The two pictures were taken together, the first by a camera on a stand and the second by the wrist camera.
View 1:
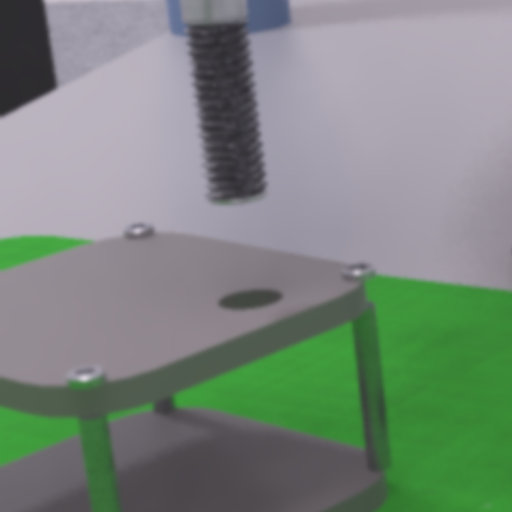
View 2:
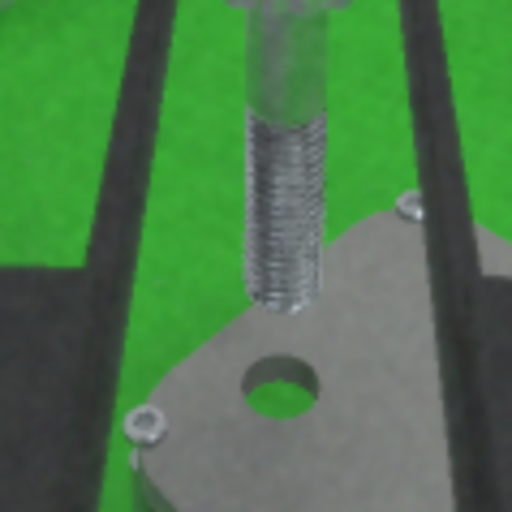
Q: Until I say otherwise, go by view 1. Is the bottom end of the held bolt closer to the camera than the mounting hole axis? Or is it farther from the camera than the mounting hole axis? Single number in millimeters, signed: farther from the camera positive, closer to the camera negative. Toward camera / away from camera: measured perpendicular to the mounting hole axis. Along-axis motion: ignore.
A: 0.0
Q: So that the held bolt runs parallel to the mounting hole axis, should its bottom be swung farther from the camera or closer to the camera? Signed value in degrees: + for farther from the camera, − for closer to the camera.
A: 0
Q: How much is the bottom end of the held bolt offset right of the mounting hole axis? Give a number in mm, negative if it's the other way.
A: 0.0
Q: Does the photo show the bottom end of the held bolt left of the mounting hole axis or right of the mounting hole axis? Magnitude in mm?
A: 0.0 mm
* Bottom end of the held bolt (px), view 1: [237, 197]
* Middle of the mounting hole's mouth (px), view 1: [250, 299]
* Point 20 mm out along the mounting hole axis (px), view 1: [237, 198]
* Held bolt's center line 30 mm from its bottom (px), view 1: [217, 39]
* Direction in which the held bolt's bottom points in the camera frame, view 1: [0.05, 0.95, 0.30]
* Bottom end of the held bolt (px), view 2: [282, 286]
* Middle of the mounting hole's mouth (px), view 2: [280, 385]
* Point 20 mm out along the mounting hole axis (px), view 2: [282, 287]
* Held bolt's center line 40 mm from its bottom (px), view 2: [286, 65]
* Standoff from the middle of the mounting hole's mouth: 20.3 mm
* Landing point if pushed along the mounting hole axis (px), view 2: [280, 385]
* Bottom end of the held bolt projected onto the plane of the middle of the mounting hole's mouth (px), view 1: [250, 299]
